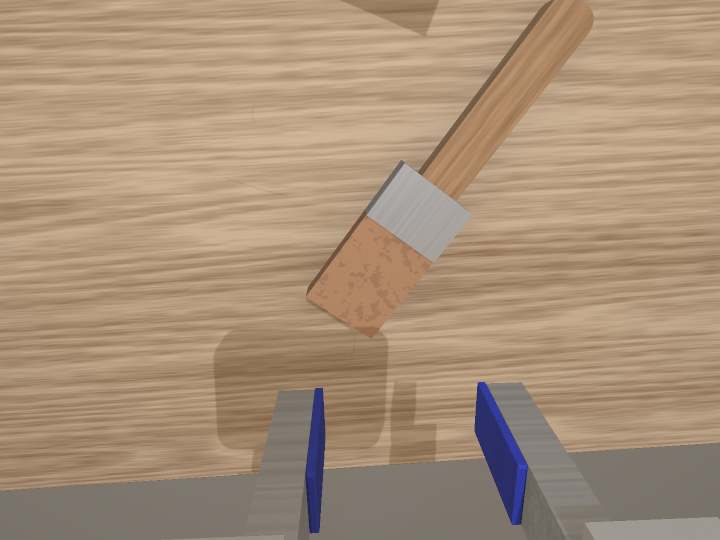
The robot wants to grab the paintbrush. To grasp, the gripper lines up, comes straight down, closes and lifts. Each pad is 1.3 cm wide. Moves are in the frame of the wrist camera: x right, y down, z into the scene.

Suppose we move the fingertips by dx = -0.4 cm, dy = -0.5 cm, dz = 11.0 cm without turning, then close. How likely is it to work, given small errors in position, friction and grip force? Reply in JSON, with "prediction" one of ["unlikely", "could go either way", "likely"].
{"prediction": "unlikely"}

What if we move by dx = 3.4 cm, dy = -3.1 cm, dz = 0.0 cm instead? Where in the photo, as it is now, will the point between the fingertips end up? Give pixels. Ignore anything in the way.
(553, 273)

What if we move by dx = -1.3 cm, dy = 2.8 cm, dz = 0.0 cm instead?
(342, 535)

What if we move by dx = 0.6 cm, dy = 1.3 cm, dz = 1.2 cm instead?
(421, 448)

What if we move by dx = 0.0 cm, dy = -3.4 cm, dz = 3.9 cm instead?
(389, 261)

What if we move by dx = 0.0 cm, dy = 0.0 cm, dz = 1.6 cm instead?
(394, 390)

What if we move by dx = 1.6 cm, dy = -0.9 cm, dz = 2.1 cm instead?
(454, 353)

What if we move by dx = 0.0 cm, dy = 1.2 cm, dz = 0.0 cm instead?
(400, 464)
